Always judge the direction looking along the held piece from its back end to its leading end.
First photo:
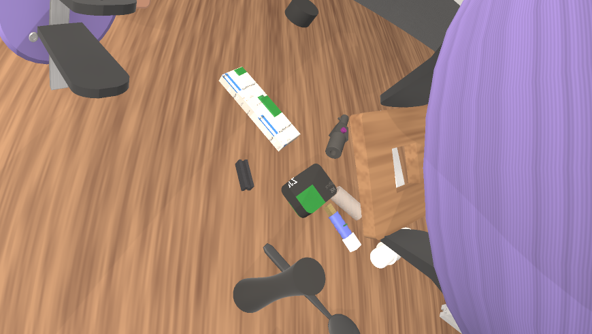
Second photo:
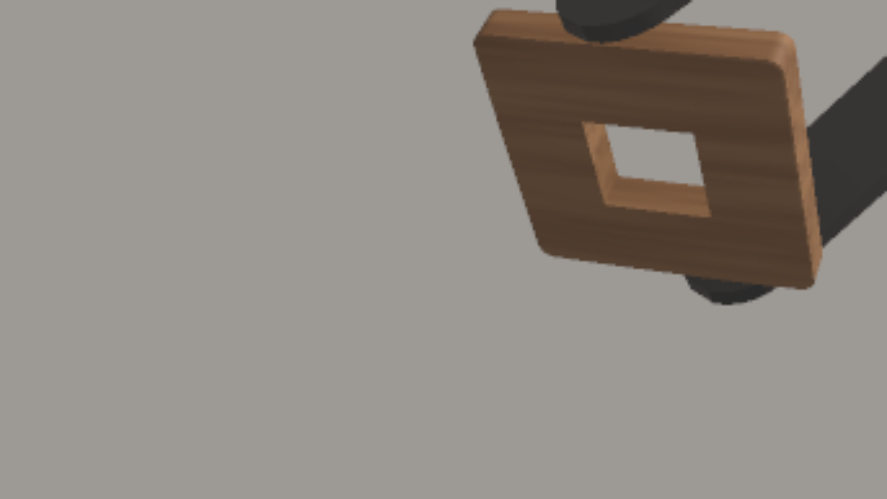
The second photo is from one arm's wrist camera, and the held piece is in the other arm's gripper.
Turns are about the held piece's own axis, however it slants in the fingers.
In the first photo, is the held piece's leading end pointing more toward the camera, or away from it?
Away
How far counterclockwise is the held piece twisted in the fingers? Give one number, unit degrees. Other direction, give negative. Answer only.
11
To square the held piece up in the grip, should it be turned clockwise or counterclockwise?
Clockwise
